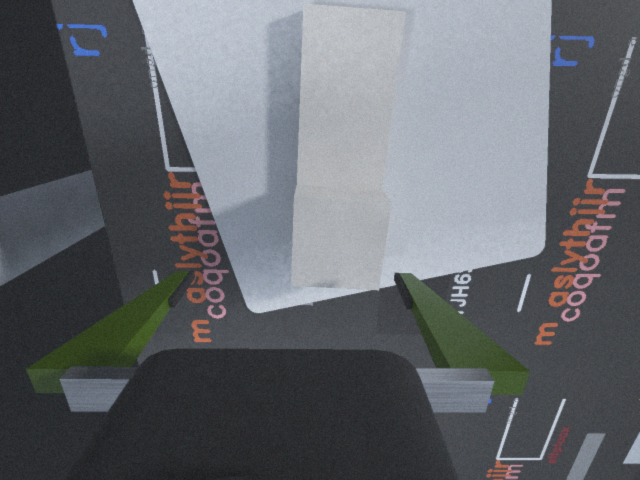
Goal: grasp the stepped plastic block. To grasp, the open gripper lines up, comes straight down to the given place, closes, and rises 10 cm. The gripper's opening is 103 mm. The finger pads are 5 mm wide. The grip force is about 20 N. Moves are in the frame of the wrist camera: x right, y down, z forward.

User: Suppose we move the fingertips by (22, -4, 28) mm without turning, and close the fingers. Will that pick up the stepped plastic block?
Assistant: Yes

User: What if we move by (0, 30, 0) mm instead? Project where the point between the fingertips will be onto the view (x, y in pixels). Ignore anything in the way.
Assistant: (294, 333)

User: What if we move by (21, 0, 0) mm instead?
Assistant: (335, 275)
